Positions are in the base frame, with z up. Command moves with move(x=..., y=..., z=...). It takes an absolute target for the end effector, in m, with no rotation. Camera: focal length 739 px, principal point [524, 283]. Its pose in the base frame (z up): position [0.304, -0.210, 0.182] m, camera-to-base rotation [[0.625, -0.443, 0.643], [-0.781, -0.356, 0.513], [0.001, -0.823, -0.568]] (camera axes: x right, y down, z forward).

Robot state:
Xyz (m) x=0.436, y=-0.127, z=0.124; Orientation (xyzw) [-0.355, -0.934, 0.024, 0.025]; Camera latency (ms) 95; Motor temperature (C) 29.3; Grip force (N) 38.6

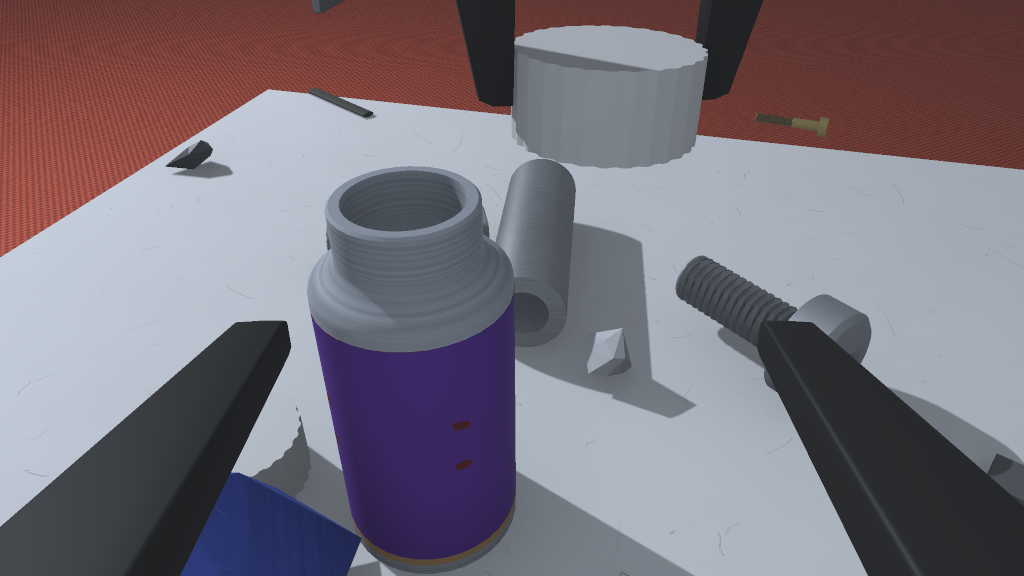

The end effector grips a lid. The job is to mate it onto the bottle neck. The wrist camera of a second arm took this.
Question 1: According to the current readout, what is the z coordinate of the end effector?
0.124
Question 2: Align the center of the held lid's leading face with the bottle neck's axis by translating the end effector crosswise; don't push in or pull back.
move(x=0.403, y=-0.097, z=0.124)
